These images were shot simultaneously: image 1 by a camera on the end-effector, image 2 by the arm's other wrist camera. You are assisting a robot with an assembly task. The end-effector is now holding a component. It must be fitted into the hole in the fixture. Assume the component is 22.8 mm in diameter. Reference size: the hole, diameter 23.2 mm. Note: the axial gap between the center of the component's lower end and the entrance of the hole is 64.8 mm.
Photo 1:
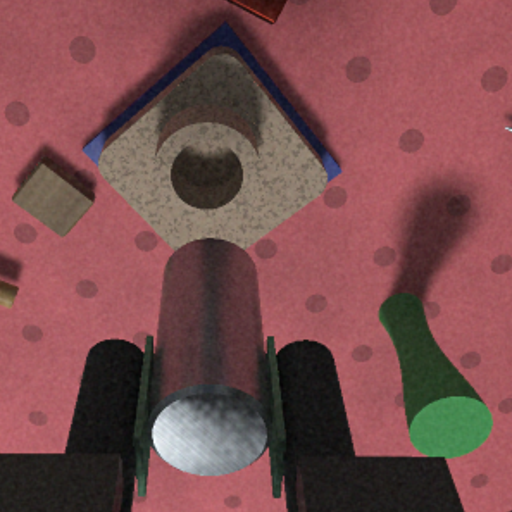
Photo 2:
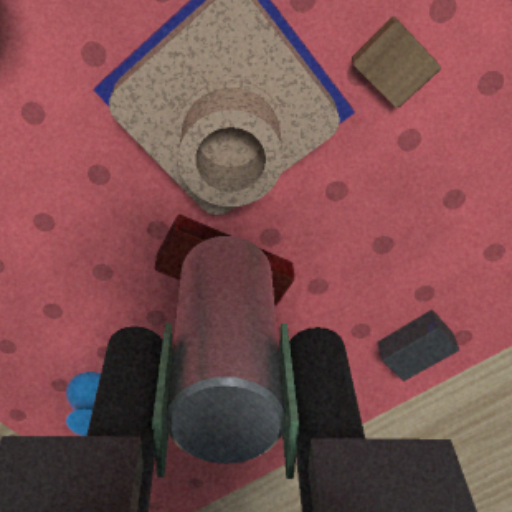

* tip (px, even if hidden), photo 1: (210, 277)
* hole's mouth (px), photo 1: (206, 176)
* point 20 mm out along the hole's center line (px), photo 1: (206, 201)
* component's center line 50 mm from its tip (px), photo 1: (209, 421)
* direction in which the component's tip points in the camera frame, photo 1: [0.02, -0.57, 0.82]
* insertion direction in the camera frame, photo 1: [0.01, -0.53, 0.85]
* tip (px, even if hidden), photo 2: (226, 273)
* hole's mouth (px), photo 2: (230, 160)
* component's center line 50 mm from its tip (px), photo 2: (225, 411)
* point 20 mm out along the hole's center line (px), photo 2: (230, 189)
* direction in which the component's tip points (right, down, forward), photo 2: [0.02, -0.57, 0.82]
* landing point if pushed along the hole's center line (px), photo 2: (227, 159)
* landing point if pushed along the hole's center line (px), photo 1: (209, 177)

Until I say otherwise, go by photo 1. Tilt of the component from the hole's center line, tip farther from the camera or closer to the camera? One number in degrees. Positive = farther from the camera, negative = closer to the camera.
-3

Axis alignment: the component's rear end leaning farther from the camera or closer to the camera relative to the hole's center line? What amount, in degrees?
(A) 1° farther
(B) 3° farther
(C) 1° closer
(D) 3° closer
B
